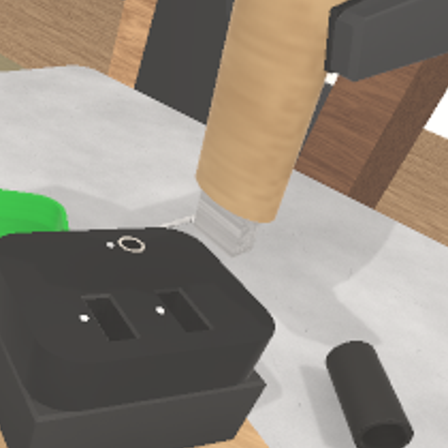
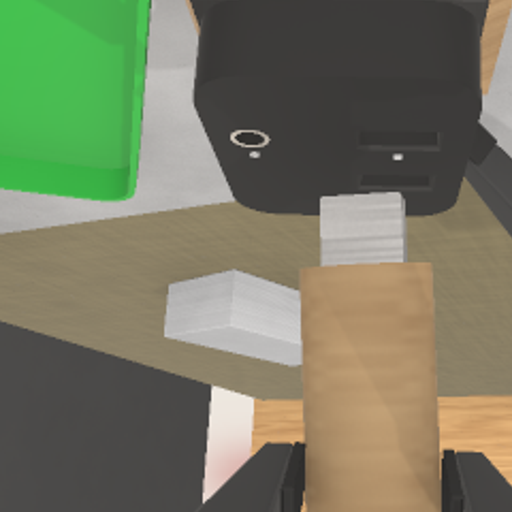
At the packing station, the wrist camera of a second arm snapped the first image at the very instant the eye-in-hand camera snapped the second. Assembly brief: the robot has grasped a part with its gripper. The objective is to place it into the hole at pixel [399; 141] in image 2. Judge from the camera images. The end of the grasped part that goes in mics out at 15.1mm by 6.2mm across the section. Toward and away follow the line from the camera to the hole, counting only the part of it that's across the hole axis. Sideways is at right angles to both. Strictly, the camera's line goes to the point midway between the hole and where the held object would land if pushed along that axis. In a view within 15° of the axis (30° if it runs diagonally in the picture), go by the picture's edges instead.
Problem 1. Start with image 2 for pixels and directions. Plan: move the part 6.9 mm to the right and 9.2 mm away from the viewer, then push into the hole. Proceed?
No. Swing the part's tail end 3° to the left and 12° toward the viewer, pivoting on its tip. Turn it 9° clockwise, as seen from its tail end. Then make that move, and guide it straight in.
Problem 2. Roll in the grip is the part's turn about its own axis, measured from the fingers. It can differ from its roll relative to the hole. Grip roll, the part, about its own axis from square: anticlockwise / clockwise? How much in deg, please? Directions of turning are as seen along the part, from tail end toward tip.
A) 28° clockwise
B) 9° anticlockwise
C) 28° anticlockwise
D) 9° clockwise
B
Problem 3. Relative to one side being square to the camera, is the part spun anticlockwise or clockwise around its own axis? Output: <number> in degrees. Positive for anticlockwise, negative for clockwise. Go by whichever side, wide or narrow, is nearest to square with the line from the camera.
10
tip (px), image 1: (221, 238)
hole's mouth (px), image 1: (183, 308)
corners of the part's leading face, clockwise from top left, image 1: (194, 227), (212, 220), (249, 251), (231, 258)
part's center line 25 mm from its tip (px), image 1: (247, 147)
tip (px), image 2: (362, 197)
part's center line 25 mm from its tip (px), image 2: (367, 331)
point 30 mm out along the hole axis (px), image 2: (397, 282)
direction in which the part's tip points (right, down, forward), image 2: [-0.03, -0.99, 0.10]
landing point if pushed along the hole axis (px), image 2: (364, 119)
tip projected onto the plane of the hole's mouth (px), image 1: (199, 290)
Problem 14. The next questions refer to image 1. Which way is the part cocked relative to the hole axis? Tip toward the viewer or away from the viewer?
away
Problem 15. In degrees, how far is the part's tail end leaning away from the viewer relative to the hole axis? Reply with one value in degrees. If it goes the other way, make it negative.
-11
